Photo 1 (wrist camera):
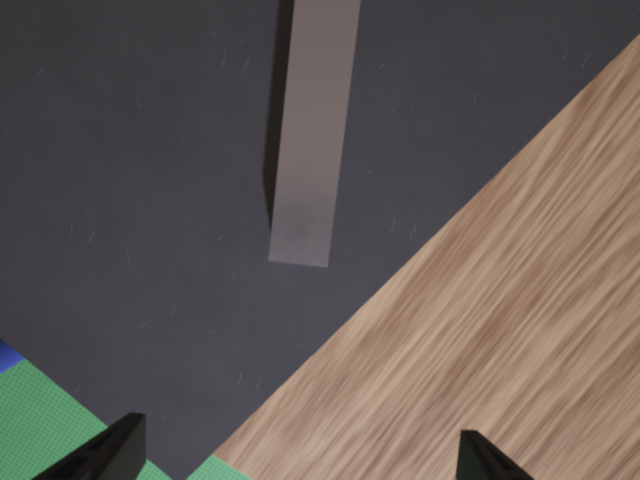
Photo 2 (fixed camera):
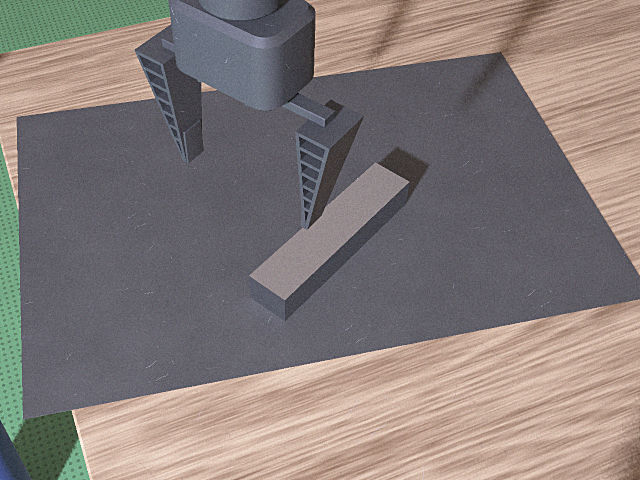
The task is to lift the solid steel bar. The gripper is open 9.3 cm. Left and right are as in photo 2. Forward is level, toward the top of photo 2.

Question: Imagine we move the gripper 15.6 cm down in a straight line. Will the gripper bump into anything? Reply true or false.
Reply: false
